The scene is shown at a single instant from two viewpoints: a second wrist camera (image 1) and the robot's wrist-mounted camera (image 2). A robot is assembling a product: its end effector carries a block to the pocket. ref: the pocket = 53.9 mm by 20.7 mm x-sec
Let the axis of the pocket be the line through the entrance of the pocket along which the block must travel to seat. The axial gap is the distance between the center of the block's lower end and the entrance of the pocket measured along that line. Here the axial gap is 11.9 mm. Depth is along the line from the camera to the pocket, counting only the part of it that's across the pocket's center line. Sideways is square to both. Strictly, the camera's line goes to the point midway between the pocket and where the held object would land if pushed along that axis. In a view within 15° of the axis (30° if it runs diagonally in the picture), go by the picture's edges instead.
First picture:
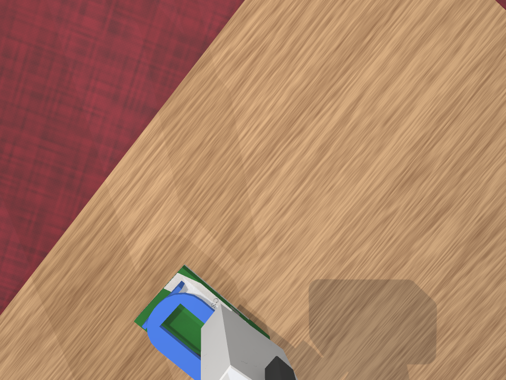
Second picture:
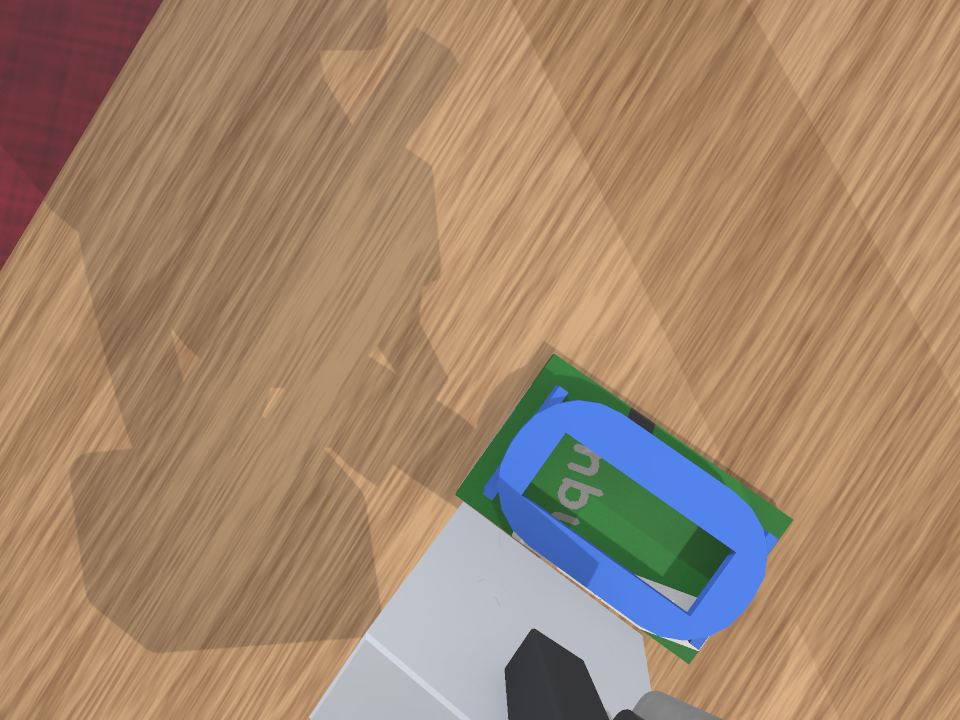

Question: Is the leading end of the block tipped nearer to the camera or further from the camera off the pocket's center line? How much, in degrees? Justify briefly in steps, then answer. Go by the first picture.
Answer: Leading end at (243, 338)
20 mm back along its center line: (249, 362)
If it were straight, that would be at (242, 365)
The difference has a component of 3.1 px nearer to the camera
At about 1.82 px/mm, that's 3.1 / 1.82 = 1.7 mm
Its tail end leans asin(1.7 / 20) = 5° that way, so its leading end points further from the camera
So: Further, 5 degrees
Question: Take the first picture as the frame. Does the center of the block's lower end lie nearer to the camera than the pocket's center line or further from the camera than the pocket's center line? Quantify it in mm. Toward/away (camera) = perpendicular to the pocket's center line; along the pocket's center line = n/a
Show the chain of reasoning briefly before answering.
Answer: The first picture: leading end at (243, 338), pocket at (201, 341)
The second picture: leading end at (529, 591), pocket at (627, 523)
Let g be the gap along the axis, d the offset away from the first picture's camera, and s the offset to the right in the first picture
s ≈ 25.9 mm
In the first picture it looks -6.1 mm out along the axis: 0.6 g + 0.79 d - 0.09 s = -6.1
In the second picture it looks -0.4 mm out along the axis: 0.39 g - 0.72 d - 0.58 s = -0.4
Solving: g = 11.9 mm, d = -13.8 mm
So: Nearer, 13.8 mm
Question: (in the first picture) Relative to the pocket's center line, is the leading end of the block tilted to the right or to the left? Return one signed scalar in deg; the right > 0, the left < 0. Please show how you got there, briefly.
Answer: Leading end at (243, 338)
20 mm back along its center line: (249, 362)
If it were straight, that would be at (242, 365)
The difference has a component of 6.6 px to the right
At about 1.9 px/mm, that's 6.6 / 1.9 = 3.5 mm
Its tail end leans asin(3.5 / 20) = 10° that way, so its leading end points to the left
So: -10
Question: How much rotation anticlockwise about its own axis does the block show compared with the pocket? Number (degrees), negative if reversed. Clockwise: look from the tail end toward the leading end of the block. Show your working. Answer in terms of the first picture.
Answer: Across its leading end, its midline runs from (234, 350) to (251, 327)
Matched to the pocket, that would run from (234, 350) to (252, 327)
So it's rolled about 1° anticlockwise
So: 1
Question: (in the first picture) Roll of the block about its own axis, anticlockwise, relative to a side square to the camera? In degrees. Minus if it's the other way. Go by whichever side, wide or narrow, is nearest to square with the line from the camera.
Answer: 35
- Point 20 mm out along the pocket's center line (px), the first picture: (194, 365)
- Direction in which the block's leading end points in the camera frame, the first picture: [-0.21, -0.01, 0.98]
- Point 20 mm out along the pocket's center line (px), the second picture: (650, 554)
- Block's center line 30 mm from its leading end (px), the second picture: (507, 685)
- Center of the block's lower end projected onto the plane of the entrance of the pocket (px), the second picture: (527, 570)
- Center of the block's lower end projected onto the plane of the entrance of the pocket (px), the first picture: (243, 326)
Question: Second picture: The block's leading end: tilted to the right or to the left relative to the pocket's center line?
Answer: Right
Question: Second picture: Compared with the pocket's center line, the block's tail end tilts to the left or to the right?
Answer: Left
